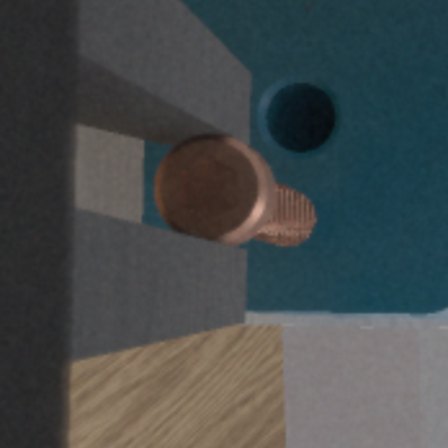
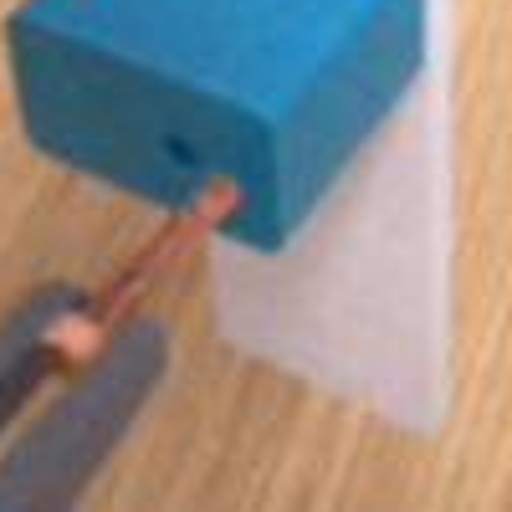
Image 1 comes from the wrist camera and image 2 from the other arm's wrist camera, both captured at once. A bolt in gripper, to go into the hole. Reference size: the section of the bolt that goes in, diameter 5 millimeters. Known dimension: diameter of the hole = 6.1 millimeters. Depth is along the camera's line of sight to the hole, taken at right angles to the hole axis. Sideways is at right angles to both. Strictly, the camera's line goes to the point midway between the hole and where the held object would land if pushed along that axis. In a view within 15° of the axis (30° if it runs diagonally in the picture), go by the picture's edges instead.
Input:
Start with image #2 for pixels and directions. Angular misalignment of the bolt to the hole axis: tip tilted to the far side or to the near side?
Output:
far side
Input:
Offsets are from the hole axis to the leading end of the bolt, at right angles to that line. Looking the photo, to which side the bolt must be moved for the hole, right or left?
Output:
Left
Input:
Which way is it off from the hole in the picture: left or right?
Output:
Right
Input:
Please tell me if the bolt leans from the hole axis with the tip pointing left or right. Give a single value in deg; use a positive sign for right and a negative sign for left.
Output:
+3
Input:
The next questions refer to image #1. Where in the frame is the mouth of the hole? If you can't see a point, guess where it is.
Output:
[299, 116]
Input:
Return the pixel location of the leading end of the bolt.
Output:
[287, 218]
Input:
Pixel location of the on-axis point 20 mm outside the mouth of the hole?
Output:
[239, 90]
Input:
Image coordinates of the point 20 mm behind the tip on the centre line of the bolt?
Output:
[249, 203]
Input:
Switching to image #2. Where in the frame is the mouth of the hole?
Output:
[177, 154]
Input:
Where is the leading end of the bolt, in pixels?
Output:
[224, 186]
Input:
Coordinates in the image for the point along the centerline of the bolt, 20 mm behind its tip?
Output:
[138, 276]
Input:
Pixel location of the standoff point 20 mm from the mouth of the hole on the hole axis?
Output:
[91, 250]
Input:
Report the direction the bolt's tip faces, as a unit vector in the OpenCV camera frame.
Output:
[0.51, -0.45, 0.74]
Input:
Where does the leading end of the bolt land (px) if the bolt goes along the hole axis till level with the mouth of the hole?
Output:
[230, 178]
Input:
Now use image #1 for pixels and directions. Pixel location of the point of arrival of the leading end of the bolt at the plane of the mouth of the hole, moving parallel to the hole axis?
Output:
[291, 219]
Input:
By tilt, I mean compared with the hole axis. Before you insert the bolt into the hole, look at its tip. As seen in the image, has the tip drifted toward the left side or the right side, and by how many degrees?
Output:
The left side, 5 degrees
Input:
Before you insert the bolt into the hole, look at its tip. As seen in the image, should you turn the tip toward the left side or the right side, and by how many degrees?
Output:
The right side, 5 degrees
